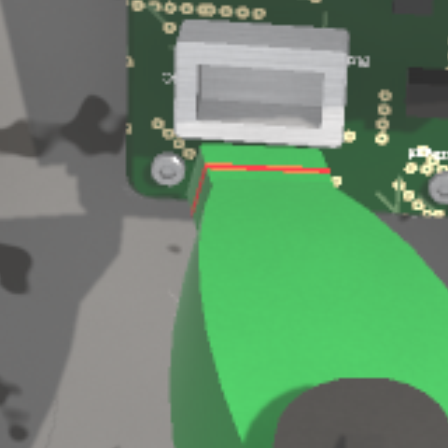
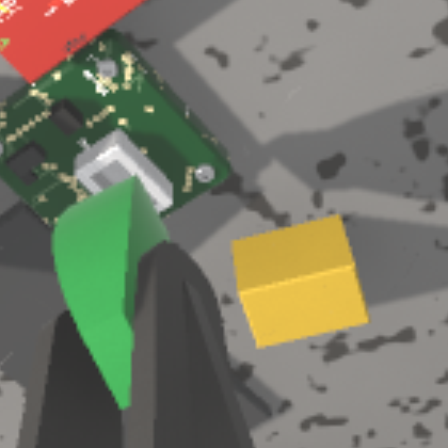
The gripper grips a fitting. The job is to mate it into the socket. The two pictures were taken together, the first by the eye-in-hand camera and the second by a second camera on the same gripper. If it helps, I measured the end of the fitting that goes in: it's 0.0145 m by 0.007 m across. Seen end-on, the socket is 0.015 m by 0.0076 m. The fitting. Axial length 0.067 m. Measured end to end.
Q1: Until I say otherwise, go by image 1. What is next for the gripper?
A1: Tilt the fitting's tail end 18° left and 10° towards the camera, pivoting on its tip. Turn it 11° counterclockwise, as seen from its tail end. Move the fitting 3.9 mm towards the camera. Then push it straight in.
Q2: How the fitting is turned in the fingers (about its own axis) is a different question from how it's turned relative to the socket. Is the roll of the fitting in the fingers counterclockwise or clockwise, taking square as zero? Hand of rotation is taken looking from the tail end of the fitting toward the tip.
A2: clockwise
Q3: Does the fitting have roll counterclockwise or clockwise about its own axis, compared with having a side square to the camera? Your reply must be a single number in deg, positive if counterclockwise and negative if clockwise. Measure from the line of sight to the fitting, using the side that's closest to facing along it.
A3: -28
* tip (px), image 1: (252, 168)
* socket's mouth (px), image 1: (259, 96)
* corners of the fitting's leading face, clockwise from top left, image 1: (201, 143), (316, 148), (301, 192), (188, 188)
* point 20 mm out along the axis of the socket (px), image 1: (246, 182)
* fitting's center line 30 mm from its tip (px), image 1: (317, 363)
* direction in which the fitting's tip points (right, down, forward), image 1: [-0.27, -0.58, 0.77]
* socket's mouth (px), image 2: (124, 189)
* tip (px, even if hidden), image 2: (138, 209)
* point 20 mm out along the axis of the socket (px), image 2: (123, 250)
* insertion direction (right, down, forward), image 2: [0.01, -0.46, 0.89]
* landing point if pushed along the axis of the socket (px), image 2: (138, 180)
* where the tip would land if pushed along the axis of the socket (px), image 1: (259, 126)
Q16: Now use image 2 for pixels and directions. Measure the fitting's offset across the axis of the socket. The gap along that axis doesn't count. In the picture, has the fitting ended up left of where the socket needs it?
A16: No
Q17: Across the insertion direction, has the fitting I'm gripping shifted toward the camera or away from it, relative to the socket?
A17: It has shifted toward the camera.
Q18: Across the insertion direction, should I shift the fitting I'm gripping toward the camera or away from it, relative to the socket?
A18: I should shift it away from the camera.
